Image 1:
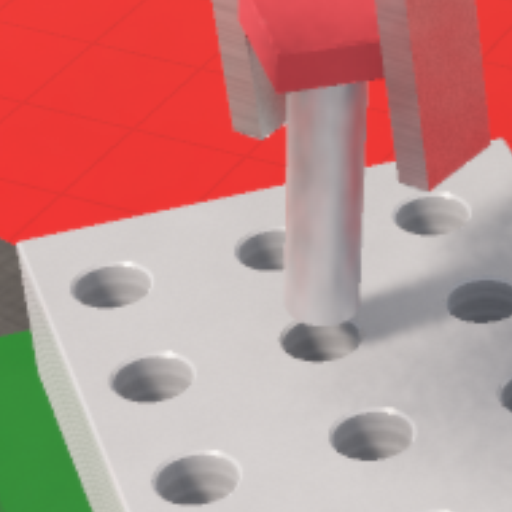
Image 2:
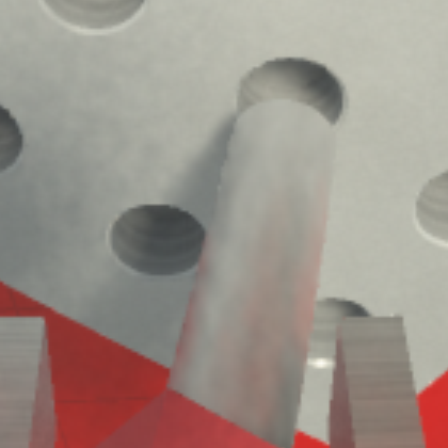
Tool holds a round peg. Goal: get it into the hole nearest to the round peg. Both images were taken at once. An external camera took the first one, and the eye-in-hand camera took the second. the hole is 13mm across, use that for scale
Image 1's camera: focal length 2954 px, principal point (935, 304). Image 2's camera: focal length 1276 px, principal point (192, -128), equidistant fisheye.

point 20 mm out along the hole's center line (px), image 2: (291, 212)
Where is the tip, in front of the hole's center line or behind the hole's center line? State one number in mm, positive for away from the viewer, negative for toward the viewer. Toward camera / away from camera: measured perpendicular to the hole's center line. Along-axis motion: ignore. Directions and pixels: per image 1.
-0.6
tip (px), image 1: (321, 302)
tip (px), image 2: (284, 142)
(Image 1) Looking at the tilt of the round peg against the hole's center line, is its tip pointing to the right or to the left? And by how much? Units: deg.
5 degrees left
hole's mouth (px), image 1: (322, 336)
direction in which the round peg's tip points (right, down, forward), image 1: [-0.15, 0.77, 0.62]
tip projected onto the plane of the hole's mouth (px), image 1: (325, 338)
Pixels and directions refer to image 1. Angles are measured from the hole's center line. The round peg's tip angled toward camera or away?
away
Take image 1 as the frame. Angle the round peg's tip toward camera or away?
toward
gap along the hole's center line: 7.5 mm
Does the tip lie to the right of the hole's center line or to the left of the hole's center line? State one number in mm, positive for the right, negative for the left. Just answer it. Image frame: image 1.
0.5
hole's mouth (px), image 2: (290, 105)
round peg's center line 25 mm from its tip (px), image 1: (325, 184)
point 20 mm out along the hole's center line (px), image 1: (312, 239)
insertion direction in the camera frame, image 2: [0.05, -0.43, 0.90]
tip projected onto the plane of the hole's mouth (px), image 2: (283, 104)
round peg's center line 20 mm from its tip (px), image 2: (261, 257)
